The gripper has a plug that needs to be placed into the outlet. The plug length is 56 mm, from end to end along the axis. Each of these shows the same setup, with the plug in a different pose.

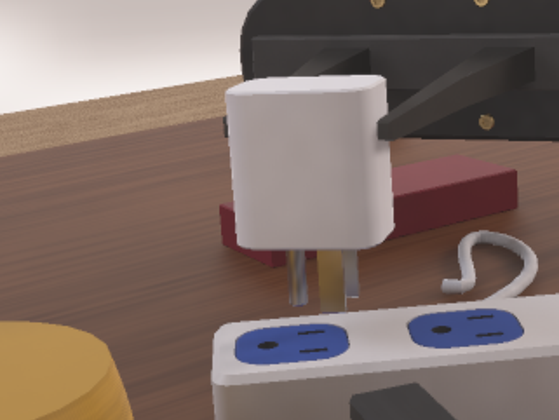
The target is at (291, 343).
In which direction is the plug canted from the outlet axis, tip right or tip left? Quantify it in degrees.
0 degrees
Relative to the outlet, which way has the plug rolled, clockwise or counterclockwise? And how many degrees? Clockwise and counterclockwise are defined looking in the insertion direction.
clockwise, 19 degrees

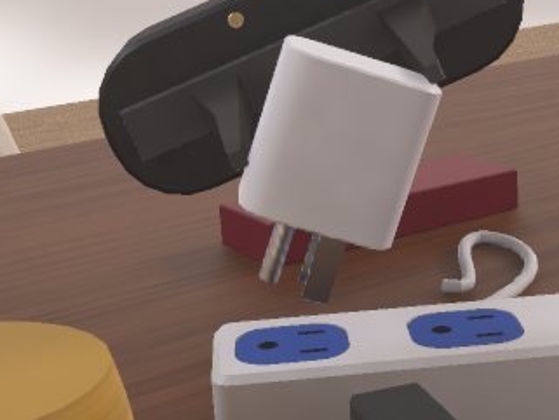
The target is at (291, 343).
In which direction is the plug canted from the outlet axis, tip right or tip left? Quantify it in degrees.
left, 21 degrees
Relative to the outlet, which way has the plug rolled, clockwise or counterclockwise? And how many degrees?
0 degrees

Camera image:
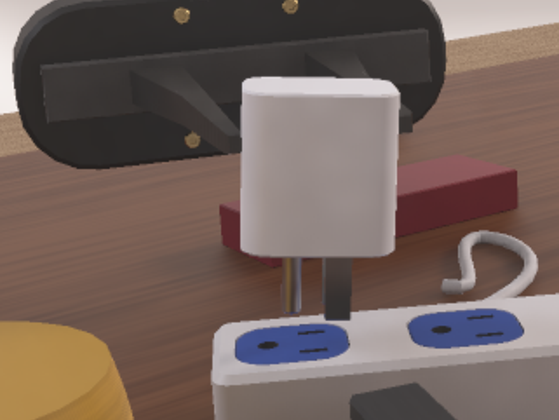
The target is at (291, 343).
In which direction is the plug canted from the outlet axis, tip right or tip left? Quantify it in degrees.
left, 5 degrees
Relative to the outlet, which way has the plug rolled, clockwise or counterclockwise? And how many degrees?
0 degrees

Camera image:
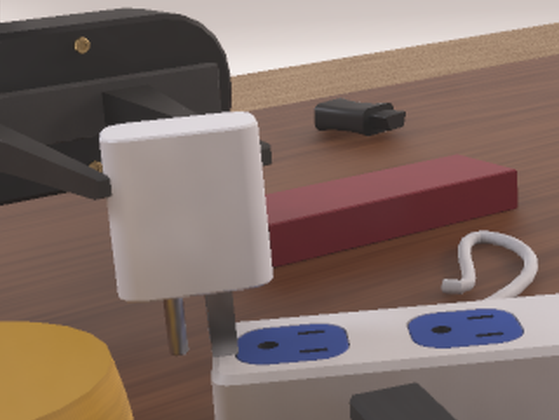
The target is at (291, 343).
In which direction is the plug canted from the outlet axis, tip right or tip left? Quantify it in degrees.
right, 1 degree
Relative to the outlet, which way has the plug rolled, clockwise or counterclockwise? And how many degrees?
counterclockwise, 5 degrees

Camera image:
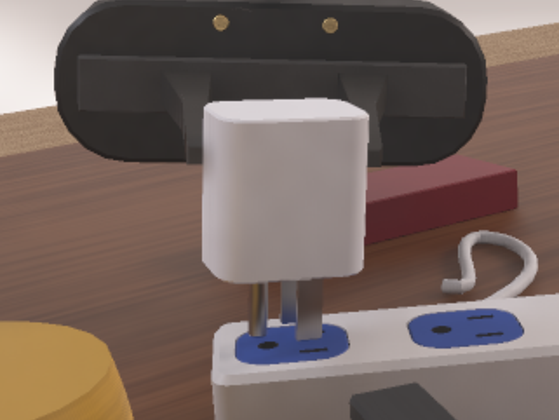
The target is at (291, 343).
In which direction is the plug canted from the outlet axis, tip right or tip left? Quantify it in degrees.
left, 5 degrees
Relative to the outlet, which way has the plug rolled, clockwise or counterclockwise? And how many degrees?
counterclockwise, 16 degrees

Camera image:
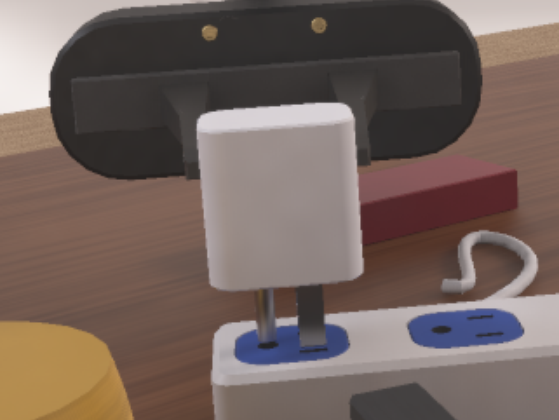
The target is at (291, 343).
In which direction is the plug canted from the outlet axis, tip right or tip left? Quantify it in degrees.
0 degrees
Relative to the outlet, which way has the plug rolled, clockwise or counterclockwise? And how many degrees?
0 degrees

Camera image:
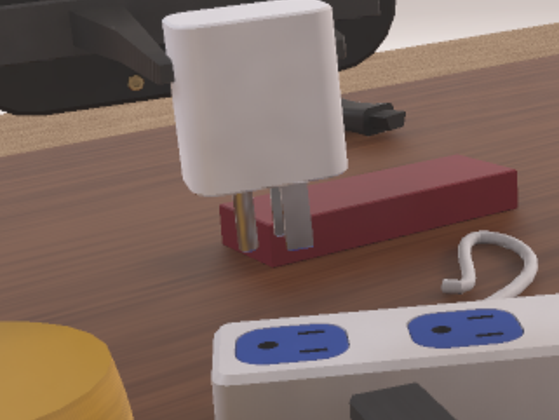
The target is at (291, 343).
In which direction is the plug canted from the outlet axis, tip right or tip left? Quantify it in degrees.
right, 2 degrees
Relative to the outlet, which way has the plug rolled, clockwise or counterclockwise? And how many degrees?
counterclockwise, 11 degrees

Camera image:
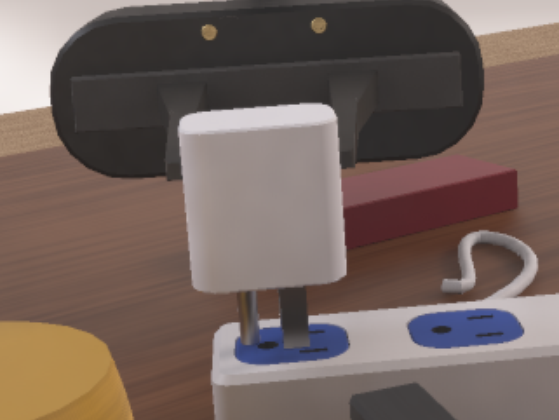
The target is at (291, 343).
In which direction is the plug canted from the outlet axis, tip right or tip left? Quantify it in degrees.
0 degrees
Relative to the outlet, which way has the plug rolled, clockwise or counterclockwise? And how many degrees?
counterclockwise, 1 degree
